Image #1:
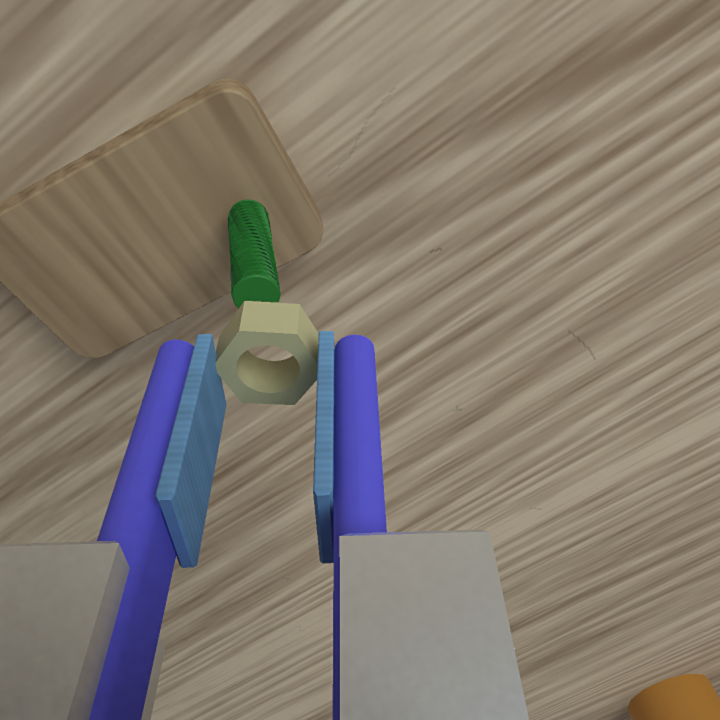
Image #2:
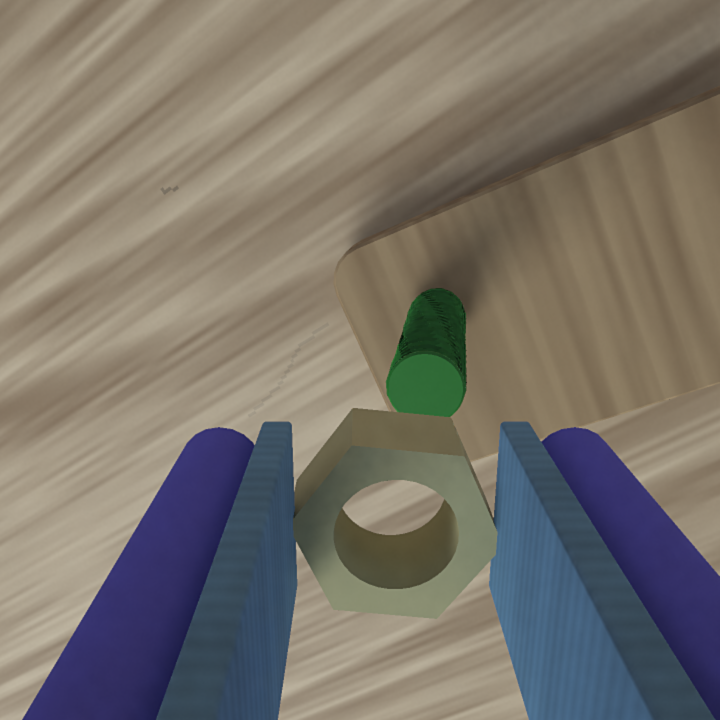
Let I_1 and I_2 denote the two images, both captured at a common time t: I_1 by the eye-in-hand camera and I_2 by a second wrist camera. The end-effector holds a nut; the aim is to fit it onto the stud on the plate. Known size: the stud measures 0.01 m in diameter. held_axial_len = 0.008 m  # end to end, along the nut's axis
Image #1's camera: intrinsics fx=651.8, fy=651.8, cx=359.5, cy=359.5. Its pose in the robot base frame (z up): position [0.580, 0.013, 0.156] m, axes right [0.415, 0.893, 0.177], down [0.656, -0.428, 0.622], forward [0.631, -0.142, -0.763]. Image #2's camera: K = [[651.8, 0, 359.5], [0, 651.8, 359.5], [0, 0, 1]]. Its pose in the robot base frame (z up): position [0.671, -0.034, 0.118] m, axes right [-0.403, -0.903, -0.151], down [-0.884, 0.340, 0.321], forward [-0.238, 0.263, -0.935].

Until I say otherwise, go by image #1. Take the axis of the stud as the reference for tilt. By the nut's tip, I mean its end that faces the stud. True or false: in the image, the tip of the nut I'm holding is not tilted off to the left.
True
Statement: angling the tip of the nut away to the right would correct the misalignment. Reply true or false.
false
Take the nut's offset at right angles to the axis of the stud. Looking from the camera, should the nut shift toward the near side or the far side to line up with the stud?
Far side
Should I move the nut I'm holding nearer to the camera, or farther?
I should move it farther.
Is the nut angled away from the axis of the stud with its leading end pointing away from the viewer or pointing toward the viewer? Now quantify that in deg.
1° toward
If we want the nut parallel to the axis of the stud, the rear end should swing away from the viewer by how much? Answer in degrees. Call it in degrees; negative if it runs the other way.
-1
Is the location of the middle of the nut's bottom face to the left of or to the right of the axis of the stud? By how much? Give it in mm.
2.1 mm right
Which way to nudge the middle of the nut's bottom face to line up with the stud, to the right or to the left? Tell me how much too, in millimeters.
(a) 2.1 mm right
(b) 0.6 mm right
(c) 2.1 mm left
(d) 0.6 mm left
c
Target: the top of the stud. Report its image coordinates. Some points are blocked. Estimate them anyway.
[256, 296]
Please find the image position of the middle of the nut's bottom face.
[272, 338]
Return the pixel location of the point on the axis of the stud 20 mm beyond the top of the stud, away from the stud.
[262, 357]
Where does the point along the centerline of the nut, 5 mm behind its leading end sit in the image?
[269, 356]
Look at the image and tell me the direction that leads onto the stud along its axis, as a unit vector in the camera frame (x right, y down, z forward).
[-0.18, -0.62, 0.76]
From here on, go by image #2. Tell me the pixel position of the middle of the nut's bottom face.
[391, 487]
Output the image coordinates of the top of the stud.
[425, 389]
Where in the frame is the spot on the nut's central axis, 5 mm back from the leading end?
[394, 514]
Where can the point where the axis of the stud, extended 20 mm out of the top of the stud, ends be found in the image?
[413, 466]
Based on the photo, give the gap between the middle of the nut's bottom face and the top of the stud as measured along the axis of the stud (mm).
18.7
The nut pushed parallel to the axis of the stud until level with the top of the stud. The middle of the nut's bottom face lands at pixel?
[407, 411]
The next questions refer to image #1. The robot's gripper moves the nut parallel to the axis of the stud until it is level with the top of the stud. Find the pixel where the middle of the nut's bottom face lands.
[265, 282]
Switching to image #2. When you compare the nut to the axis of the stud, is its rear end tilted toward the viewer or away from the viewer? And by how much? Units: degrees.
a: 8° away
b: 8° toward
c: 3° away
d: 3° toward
d
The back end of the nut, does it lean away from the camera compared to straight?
No
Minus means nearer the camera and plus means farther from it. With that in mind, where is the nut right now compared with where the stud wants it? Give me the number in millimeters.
+3.4 mm
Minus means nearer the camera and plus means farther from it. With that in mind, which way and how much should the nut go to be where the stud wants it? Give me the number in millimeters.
-3.4 mm
